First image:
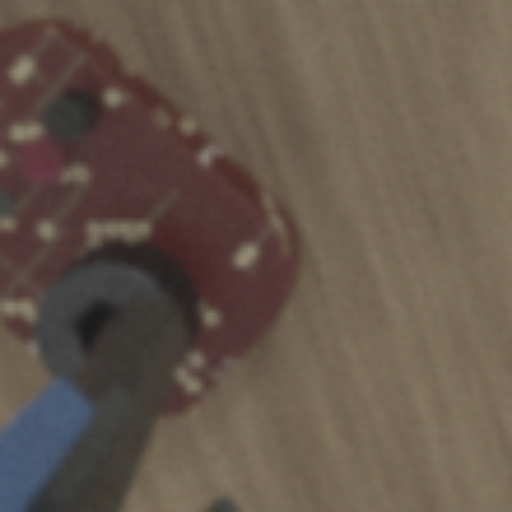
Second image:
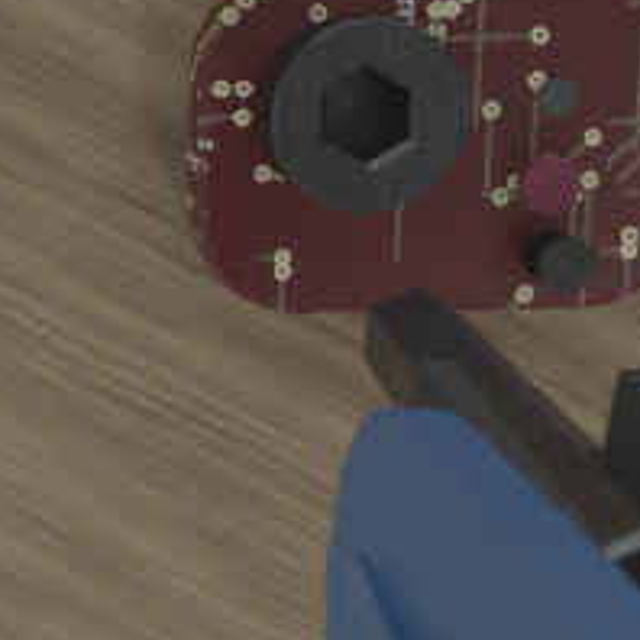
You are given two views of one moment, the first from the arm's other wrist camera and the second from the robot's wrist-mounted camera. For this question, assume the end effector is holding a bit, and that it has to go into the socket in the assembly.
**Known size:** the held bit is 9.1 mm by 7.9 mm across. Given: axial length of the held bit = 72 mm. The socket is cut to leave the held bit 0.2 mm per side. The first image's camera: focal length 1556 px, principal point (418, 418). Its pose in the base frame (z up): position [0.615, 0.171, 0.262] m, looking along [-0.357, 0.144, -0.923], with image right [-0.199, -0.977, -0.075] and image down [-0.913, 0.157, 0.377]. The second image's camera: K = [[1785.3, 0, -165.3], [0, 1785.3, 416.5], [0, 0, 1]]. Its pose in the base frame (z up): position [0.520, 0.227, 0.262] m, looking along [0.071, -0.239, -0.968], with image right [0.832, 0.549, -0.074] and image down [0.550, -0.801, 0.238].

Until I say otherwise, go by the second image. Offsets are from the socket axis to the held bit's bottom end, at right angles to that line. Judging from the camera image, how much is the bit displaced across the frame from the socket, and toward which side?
1.3 mm toward the left
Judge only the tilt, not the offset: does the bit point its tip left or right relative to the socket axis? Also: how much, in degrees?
Right, 4 deg
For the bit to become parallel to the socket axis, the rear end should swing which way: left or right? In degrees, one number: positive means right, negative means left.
4
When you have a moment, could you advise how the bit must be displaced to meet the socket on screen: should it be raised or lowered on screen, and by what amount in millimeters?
Raised, 17.0 mm
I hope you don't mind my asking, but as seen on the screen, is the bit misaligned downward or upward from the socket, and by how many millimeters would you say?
Downward, 17.0 mm
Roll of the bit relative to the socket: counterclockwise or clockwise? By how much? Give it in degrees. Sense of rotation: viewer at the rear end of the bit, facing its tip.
Clockwise, 4 deg
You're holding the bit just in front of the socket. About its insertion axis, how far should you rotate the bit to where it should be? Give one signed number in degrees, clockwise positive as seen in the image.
-4°
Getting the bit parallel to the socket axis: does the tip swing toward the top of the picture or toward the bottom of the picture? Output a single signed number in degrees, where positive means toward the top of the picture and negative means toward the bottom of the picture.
0
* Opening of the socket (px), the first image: (107, 338)
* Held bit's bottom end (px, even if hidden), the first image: (150, 329)
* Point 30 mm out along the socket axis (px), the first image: (37, 427)
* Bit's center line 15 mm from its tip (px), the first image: (123, 385)
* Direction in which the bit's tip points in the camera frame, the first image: [0.02, -0.43, 0.90]
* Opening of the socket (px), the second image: (370, 116)
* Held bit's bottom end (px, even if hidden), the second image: (410, 335)
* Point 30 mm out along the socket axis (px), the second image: (447, 143)
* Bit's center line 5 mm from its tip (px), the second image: (419, 346)
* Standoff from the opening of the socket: 28.1 mm
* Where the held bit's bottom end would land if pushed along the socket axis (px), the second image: (345, 282)
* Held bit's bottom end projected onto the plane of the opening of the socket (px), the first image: (202, 257)
